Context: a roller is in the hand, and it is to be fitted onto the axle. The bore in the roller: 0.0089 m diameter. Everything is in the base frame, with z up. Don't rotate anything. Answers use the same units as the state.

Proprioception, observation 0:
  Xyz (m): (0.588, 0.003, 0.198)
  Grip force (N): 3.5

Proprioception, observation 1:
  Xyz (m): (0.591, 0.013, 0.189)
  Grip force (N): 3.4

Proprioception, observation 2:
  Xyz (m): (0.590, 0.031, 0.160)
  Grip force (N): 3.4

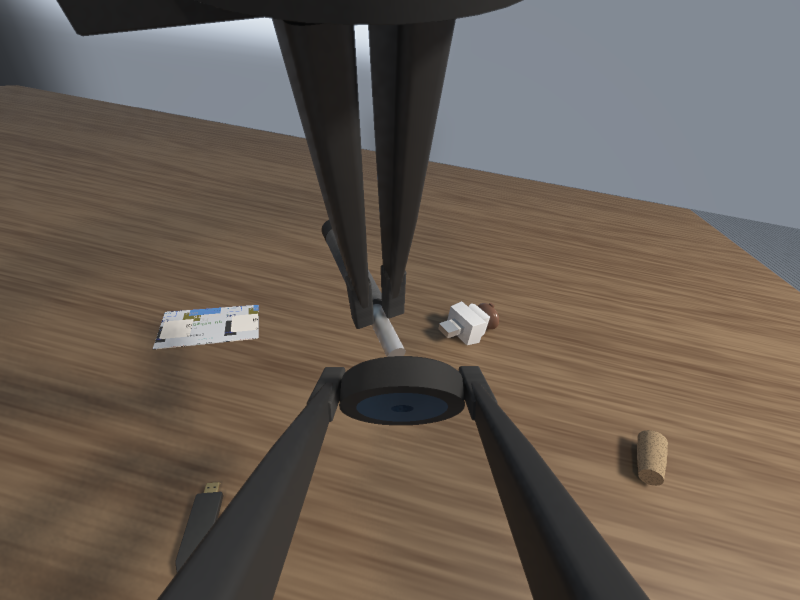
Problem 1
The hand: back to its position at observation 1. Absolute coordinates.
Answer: (0.591, 0.013, 0.189)
